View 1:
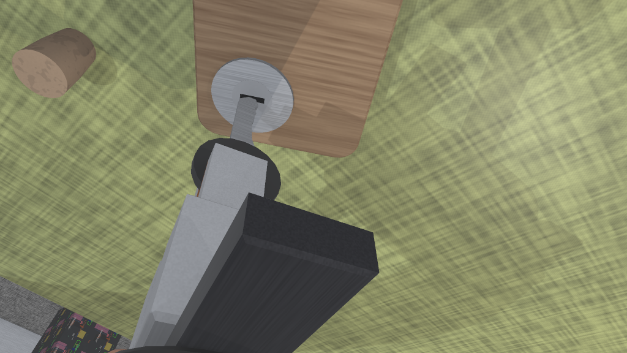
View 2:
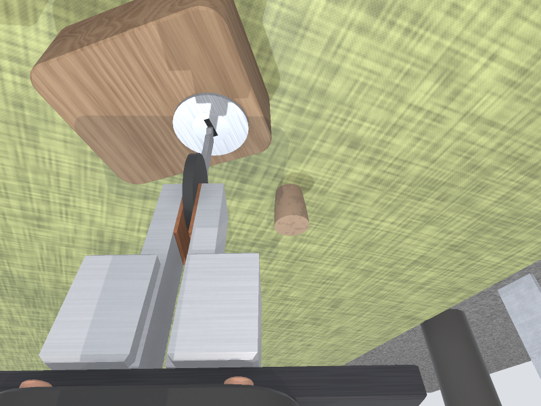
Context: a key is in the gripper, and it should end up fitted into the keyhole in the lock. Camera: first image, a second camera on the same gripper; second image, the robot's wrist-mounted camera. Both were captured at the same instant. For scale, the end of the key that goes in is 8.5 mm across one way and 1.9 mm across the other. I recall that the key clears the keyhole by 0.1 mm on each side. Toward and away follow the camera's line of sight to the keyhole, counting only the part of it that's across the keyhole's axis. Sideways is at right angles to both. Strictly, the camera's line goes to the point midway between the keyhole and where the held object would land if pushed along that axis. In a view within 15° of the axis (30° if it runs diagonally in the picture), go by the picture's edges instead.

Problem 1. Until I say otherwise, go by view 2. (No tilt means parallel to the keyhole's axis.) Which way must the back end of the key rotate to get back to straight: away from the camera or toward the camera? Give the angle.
Away from the camera, 6°

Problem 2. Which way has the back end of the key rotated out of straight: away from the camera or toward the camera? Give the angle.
Toward the camera, 6°

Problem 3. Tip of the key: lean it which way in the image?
Left

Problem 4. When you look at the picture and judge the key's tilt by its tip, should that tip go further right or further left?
The tip should go further left.

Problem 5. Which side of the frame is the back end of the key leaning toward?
Left

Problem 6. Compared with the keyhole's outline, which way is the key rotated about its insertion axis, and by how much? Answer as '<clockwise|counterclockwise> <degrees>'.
clockwise 17

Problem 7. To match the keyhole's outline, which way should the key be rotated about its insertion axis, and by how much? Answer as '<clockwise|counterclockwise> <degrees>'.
counterclockwise 17

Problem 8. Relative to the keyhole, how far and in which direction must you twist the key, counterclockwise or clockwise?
Twist it 17° counterclockwise.
